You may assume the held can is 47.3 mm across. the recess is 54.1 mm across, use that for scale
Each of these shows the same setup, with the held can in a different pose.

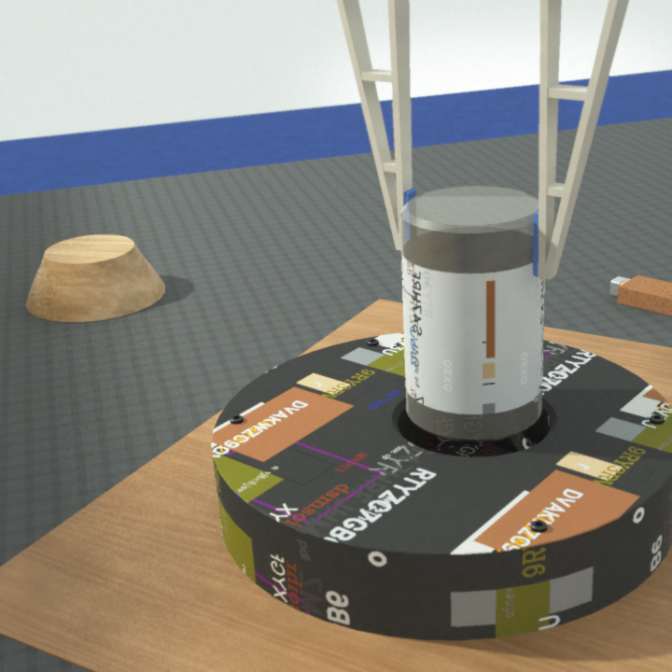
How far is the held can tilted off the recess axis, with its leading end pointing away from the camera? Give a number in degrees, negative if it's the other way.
0
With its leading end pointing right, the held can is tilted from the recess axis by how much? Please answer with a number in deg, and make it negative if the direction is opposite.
0
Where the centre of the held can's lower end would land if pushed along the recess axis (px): (473, 416)

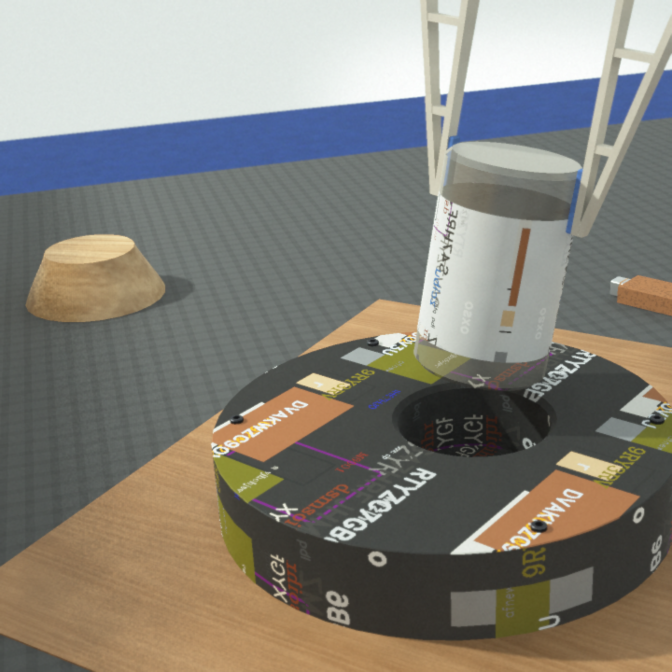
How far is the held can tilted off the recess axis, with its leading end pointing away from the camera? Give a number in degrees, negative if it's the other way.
-3
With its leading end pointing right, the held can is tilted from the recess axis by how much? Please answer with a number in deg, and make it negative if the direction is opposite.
-10
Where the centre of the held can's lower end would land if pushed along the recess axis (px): (478, 401)

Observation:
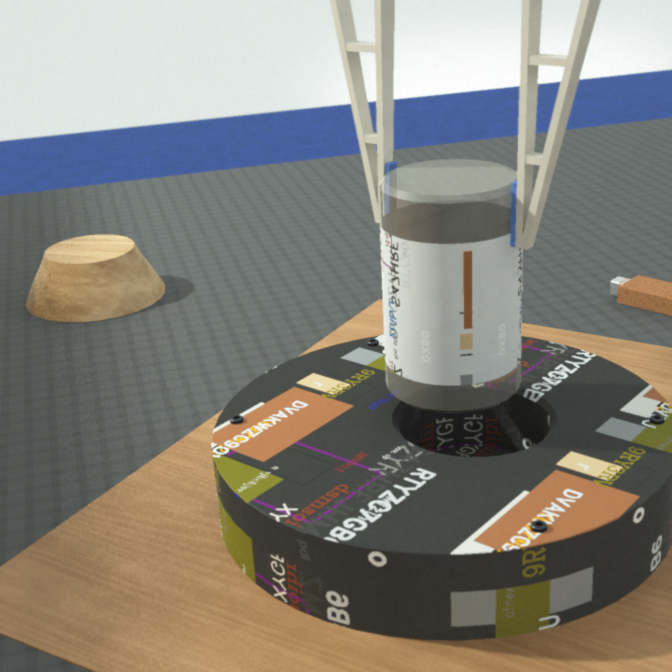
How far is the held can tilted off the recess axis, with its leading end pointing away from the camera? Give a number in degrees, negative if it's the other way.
0
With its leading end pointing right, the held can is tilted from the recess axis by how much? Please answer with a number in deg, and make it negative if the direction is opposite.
0
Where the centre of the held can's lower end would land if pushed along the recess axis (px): (453, 410)

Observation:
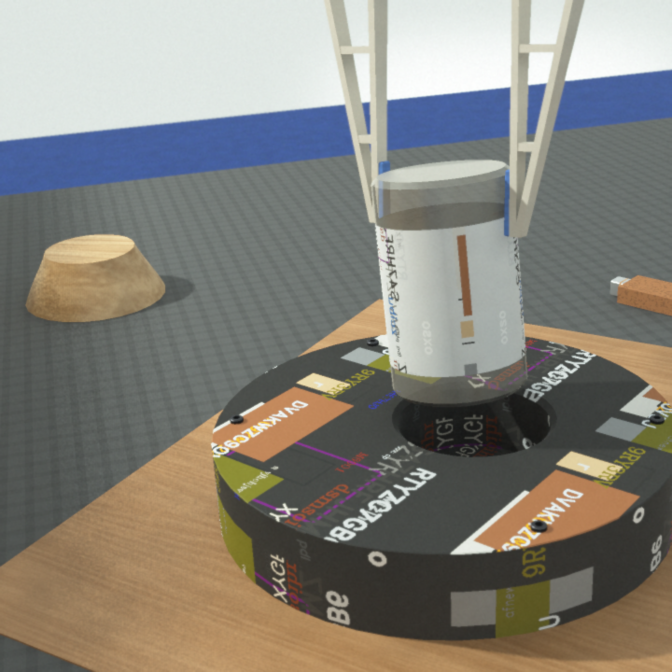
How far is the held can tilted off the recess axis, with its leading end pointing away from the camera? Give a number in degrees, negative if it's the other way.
-7
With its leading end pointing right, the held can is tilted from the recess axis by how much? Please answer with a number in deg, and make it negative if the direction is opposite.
4
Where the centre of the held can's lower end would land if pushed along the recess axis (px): (460, 413)

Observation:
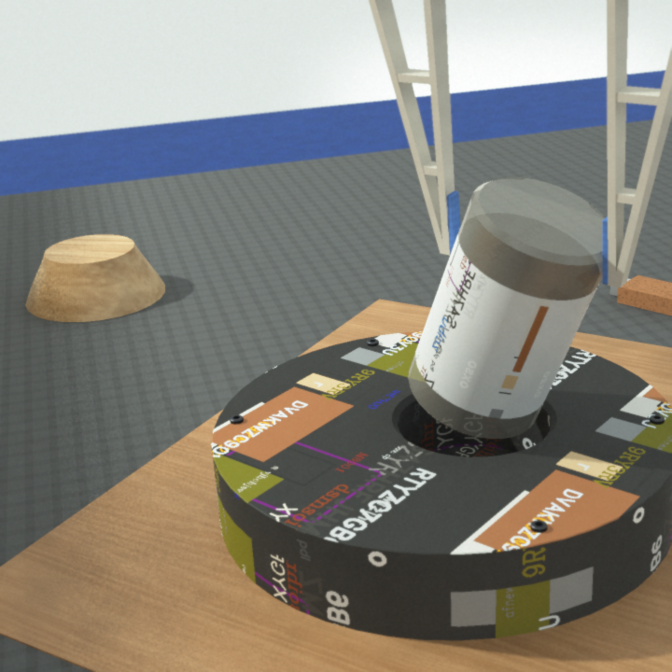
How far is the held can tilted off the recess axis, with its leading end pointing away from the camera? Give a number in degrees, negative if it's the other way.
13
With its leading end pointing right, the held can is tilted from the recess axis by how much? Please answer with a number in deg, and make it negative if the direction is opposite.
-18
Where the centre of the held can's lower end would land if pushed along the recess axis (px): (471, 416)

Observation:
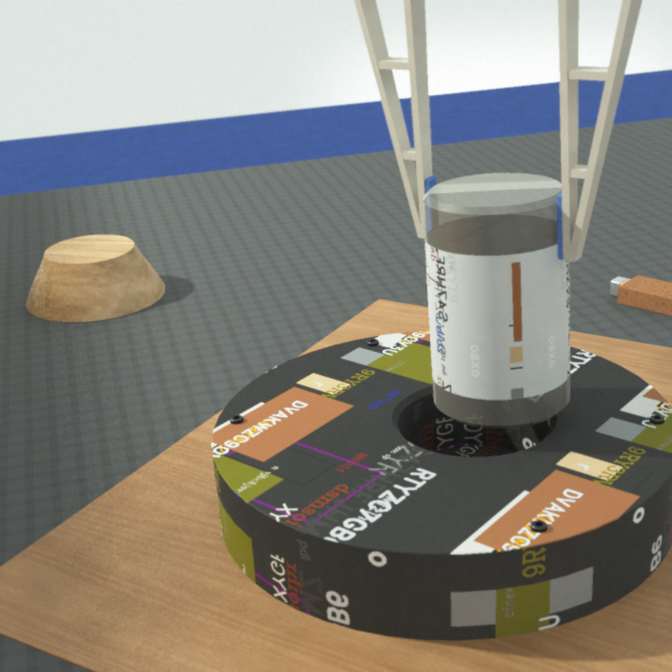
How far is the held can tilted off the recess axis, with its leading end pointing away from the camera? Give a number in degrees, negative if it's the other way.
-2
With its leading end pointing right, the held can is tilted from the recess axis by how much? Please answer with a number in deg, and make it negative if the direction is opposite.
2
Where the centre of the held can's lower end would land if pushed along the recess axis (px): (501, 416)

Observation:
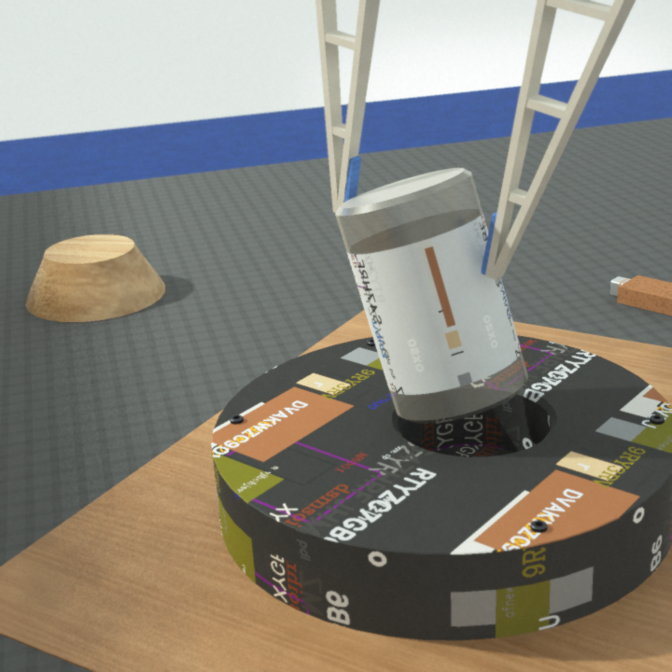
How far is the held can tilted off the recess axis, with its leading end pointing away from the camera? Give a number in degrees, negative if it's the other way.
-8
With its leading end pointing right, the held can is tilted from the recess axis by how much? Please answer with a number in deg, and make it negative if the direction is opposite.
15
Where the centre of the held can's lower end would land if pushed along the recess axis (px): (463, 421)

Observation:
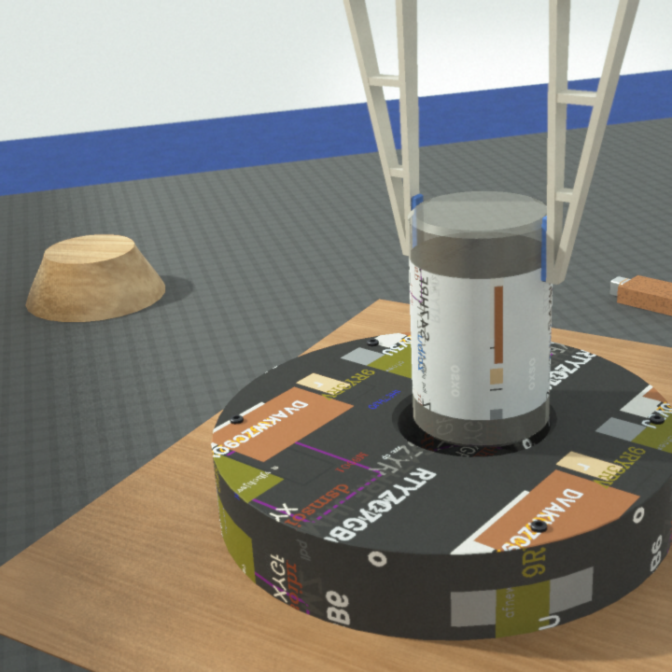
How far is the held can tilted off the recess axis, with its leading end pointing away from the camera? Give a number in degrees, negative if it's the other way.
0
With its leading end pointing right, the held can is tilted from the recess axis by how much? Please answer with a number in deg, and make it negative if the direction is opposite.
0
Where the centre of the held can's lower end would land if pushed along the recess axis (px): (480, 418)
